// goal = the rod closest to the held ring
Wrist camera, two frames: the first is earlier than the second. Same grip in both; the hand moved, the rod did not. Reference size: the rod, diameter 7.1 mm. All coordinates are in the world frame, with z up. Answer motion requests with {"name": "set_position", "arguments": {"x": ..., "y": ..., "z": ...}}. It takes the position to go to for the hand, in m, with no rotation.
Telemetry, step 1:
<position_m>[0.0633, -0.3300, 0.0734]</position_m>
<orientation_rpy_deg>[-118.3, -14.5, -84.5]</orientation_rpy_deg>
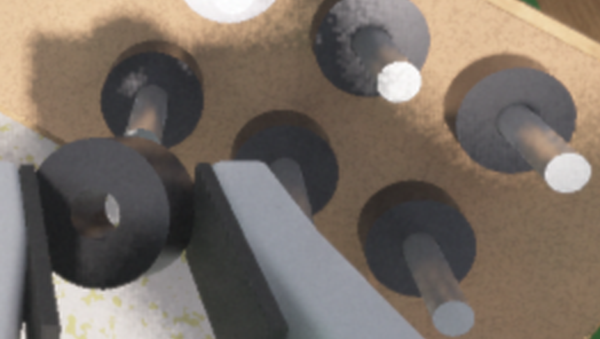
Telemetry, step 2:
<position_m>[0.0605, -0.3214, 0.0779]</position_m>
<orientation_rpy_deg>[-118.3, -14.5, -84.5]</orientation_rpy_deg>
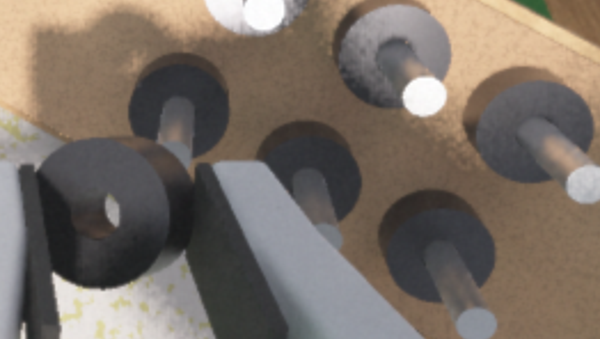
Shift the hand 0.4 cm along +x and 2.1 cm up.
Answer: {"name": "set_position", "arguments": {"x": 0.0645, "y": -0.3214, "z": 0.0989}}
